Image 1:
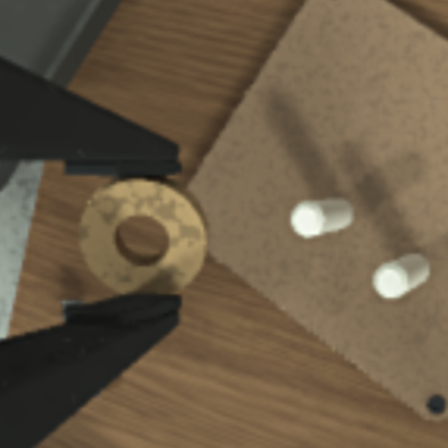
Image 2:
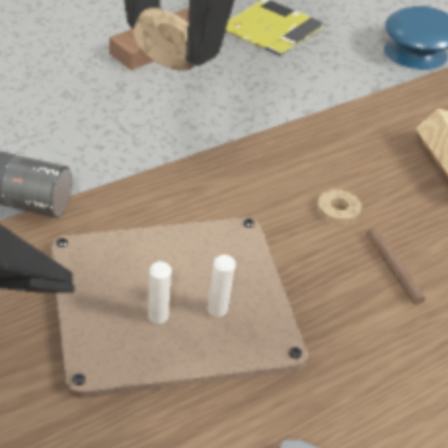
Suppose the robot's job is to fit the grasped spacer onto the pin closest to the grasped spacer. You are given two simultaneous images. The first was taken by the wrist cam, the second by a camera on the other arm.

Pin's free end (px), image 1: (305, 219)
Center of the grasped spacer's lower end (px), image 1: (146, 230)
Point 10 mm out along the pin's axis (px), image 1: (293, 221)
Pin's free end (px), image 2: (160, 267)
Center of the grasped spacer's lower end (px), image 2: (165, 45)
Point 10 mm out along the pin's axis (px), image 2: (161, 249)
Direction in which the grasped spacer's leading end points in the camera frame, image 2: [-0.42, 0.50, 0.76]
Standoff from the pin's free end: 92.8 mm
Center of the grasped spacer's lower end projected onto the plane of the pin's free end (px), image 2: (156, 261)
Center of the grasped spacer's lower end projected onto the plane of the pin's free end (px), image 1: (309, 206)

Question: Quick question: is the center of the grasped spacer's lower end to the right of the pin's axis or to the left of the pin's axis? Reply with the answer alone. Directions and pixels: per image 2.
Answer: Left

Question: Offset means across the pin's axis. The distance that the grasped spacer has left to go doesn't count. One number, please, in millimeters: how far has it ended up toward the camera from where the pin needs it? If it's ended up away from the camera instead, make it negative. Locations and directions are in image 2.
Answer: -3.0 mm

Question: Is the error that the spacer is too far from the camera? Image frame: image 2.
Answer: Yes

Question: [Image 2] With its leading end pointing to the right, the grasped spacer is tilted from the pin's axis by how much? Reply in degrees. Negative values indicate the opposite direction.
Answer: -25

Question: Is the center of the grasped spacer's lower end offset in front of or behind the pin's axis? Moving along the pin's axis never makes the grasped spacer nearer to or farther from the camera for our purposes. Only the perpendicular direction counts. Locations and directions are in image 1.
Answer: In front

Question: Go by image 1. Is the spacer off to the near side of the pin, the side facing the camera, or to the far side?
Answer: near
